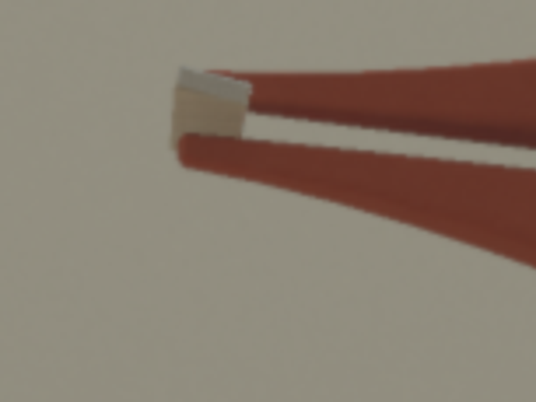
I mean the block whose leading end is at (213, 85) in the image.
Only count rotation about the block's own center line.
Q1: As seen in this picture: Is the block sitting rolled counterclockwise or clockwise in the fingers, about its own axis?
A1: Clockwise
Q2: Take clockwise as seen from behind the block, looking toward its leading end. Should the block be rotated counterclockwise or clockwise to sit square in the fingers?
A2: Clockwise
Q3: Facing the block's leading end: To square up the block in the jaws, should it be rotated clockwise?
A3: No
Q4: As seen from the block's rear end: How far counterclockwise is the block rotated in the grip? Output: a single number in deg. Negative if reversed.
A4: 11
